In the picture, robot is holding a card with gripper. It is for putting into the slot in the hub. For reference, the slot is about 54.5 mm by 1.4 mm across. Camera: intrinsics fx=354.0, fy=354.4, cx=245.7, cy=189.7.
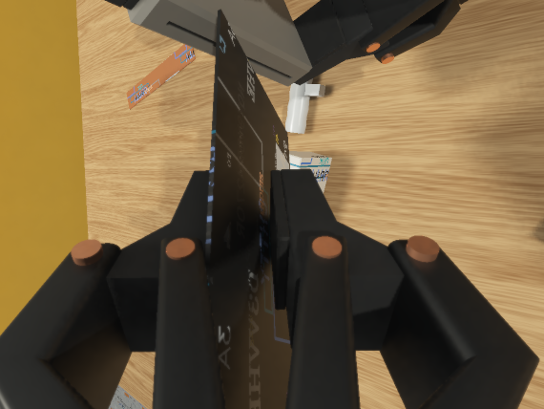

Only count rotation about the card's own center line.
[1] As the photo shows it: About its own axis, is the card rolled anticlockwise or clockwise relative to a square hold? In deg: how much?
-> Anticlockwise, 21.9°
